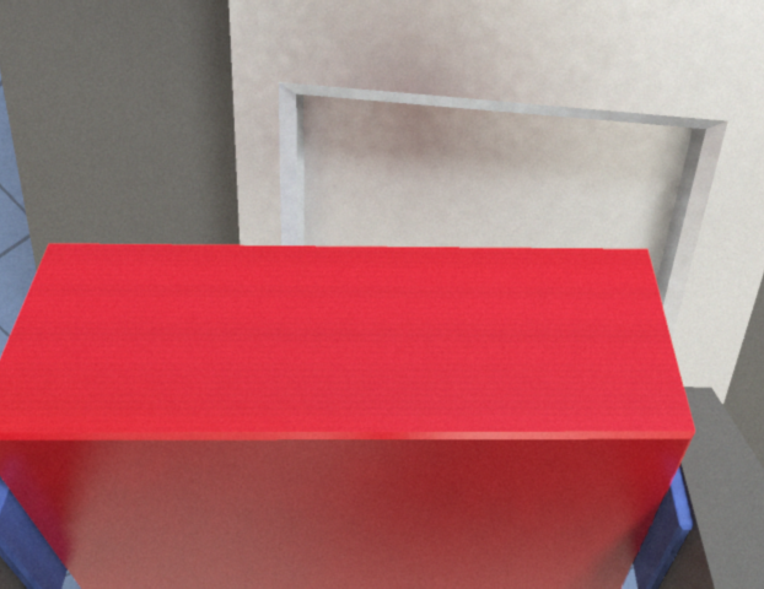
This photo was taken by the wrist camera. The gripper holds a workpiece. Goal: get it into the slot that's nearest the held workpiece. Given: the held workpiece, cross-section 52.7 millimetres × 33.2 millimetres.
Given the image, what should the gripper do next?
Tilt the workpiece's rear end 3.0 degrees to the left and 18.4 degrees nearer to the camera, pivoting on its leading end. Twist it 2.8 degrees clockwise, as seen from its rear end. Shift the workpiece 14.7 mm to the right and 4.2 mm further from the camera. Then push it straight in.
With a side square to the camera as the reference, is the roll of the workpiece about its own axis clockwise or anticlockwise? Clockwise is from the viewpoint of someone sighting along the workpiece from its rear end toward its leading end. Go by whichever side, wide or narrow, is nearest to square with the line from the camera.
Anticlockwise
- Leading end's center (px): x=361, y=357
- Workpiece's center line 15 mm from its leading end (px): x=353, y=487
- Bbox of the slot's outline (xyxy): [293, 98, 710, 359]
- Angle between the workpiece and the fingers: 0.0 degrees
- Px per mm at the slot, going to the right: 6.8
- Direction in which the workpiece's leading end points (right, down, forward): [-0.03, -0.74, 0.67]
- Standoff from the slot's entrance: 38.5 mm
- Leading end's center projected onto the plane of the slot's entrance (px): x=389, y=207
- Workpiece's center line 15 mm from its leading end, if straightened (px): x=343, y=452
